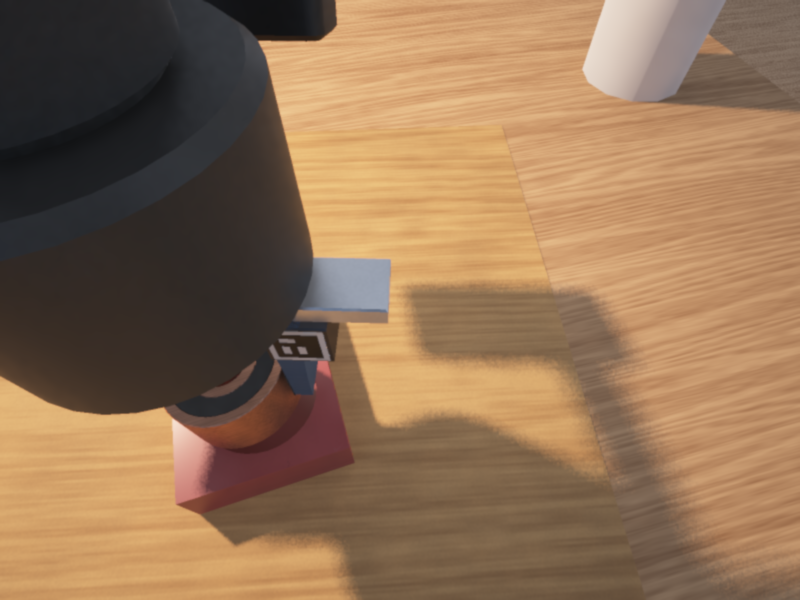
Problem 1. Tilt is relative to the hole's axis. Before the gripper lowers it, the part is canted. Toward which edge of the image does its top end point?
Left
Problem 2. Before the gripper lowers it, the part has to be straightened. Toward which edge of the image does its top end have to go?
Right
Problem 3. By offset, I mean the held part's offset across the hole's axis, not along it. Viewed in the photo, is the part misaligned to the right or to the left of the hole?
Left
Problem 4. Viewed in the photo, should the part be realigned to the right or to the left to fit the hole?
Right
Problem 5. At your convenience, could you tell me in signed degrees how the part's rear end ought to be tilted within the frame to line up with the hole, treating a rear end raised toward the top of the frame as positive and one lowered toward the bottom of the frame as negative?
-2°
